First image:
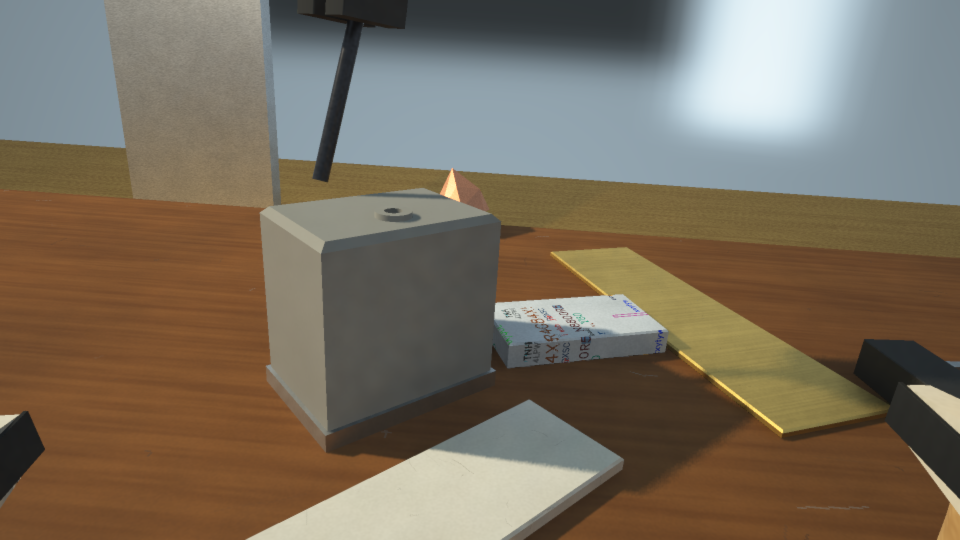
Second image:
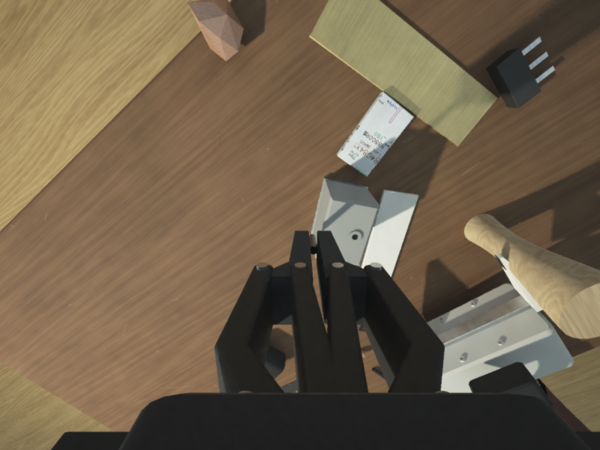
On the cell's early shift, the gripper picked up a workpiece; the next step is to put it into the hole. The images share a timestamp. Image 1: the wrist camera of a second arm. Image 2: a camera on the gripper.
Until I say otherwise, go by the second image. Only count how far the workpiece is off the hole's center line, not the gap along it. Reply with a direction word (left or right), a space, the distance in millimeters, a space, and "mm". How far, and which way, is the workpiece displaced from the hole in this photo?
left 31.0 mm
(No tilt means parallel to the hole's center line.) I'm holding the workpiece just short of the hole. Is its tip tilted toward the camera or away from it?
Away from the camera.
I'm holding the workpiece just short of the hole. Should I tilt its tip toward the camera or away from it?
Toward the camera.
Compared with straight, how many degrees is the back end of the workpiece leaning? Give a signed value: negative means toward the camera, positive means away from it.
-18.9°
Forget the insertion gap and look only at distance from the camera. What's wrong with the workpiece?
Too close to the camera.
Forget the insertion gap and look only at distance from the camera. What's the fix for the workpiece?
Move it away from the camera.
